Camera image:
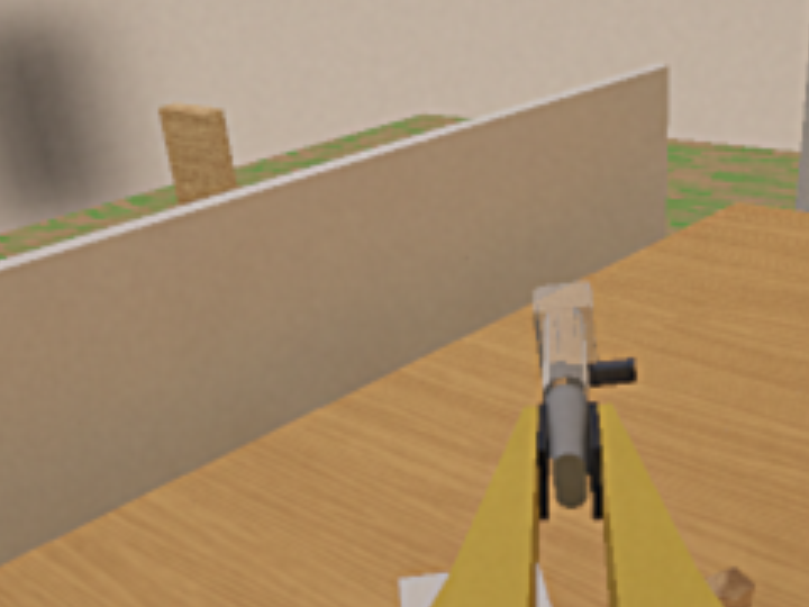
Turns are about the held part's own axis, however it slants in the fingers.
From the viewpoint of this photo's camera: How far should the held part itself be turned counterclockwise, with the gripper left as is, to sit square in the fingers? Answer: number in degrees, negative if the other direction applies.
-4.9
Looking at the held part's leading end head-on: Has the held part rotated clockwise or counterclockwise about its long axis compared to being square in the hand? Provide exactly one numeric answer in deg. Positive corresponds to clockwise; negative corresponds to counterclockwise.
4.9
